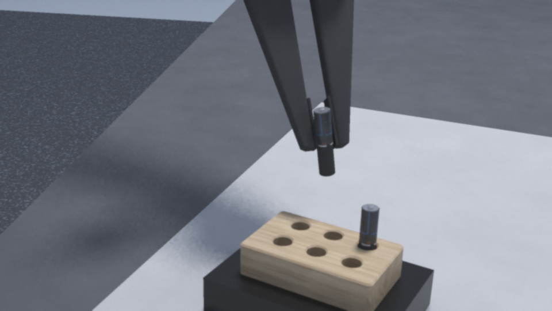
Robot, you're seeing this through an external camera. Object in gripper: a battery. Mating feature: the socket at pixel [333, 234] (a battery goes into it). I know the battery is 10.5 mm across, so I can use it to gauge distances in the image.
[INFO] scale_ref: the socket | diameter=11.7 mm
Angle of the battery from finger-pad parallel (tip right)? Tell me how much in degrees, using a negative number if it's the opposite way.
8
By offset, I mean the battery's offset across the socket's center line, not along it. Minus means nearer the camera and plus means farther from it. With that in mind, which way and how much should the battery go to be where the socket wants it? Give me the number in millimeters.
-36.4 mm
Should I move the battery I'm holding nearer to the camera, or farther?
I should move it nearer.
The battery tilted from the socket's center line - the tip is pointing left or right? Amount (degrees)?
right, 7°
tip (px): (327, 173)
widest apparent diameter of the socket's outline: 19 px
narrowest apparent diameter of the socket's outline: 9 px
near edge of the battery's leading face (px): (327, 176)
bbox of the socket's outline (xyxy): [323, 230, 342, 239]
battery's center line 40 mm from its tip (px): (322, 115)
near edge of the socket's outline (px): (332, 239)
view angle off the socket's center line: 61°
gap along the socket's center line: 24.2 mm
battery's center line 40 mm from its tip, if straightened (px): (330, 114)
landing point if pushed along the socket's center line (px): (325, 206)
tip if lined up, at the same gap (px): (335, 198)
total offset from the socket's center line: 36.9 mm
